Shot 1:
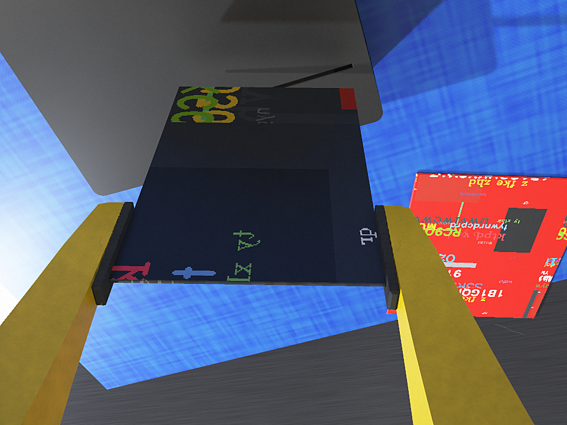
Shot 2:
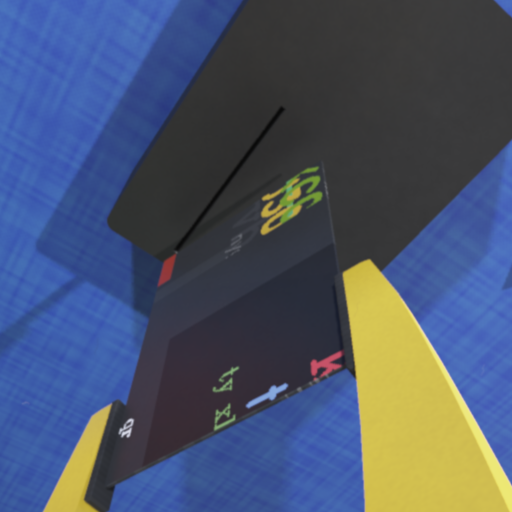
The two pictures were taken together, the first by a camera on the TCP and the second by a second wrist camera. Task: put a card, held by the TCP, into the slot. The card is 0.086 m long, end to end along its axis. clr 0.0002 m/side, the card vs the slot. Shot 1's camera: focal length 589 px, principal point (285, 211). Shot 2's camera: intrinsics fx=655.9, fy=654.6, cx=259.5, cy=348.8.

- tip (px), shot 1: (266, 88)
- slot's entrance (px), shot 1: (272, 89)
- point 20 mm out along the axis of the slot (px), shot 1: (270, 120)
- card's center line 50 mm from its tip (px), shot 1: (257, 179)
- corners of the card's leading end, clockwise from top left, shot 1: (183, 86), (349, 87), (348, 90), (184, 88)
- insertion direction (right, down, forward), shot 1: [0.01, -0.63, 0.78]
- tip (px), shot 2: (239, 214)
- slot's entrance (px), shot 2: (225, 185)
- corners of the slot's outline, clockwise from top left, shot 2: (278, 110), (282, 112), (179, 250), (175, 248)
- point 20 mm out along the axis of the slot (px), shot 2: (219, 214)
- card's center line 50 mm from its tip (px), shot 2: (229, 315)
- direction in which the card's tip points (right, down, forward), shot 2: [0.02, -0.61, 0.79]
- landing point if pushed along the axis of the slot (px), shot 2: (242, 198)
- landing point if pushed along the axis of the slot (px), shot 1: (267, 72)
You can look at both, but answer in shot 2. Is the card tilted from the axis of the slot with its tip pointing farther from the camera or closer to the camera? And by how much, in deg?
closer, 1 deg
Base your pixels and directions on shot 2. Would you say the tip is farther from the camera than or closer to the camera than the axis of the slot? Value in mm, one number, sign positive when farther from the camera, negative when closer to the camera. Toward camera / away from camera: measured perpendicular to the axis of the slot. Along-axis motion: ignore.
3.0
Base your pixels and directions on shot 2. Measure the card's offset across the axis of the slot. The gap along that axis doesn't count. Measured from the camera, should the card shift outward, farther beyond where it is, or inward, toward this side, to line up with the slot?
Inward
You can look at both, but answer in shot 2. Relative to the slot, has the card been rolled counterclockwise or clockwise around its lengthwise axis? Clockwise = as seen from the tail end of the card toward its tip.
clockwise
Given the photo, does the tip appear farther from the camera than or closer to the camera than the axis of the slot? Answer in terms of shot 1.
closer
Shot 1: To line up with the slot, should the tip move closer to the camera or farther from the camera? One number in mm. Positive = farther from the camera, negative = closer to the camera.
5.9
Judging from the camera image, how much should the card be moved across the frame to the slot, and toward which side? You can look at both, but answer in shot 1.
2.1 mm toward the right
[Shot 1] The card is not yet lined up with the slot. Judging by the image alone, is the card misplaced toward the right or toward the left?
Toward the left
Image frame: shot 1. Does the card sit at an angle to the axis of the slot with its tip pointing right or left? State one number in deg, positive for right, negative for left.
0
